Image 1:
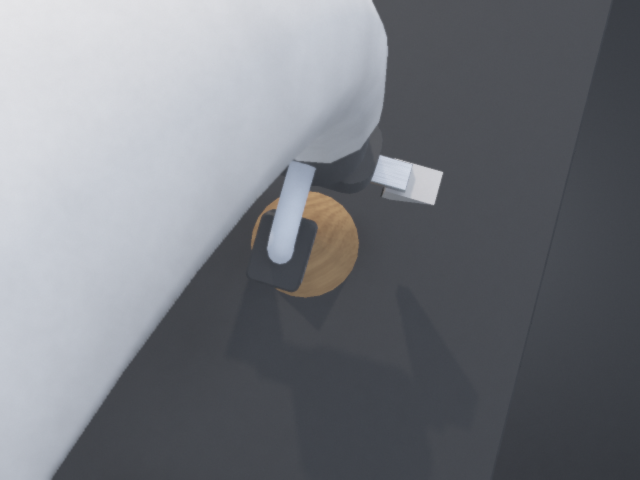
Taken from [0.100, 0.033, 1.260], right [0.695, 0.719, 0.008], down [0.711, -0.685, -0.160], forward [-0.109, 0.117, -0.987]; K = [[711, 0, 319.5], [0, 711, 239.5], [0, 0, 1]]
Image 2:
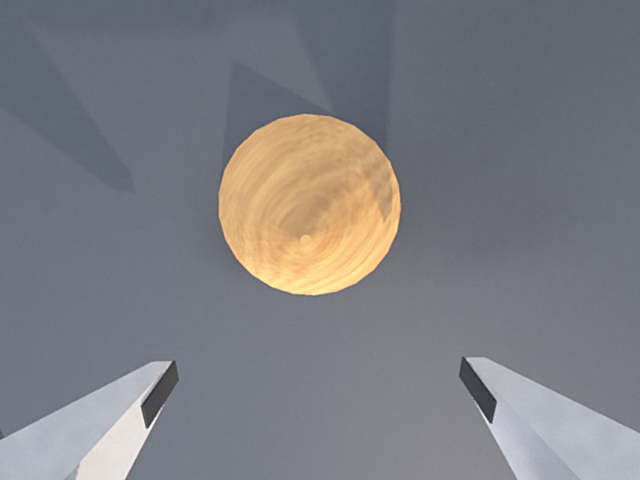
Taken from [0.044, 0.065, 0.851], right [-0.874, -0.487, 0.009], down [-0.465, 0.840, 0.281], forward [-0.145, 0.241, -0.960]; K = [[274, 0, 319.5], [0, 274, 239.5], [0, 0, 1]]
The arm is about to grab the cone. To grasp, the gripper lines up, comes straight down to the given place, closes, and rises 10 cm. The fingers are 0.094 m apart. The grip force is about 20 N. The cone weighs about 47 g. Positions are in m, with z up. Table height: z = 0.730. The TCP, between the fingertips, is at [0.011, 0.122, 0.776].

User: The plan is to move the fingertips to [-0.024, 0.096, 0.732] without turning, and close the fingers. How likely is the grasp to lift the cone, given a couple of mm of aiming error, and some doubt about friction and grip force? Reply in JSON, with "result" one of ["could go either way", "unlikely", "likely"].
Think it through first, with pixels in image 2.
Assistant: Open fingertips: [309, 291] and [504, 288]
Their height above the table: 0.002 m
Way in: a finger hits the cone at [309, 288].
Answer: {"result": "unlikely"}
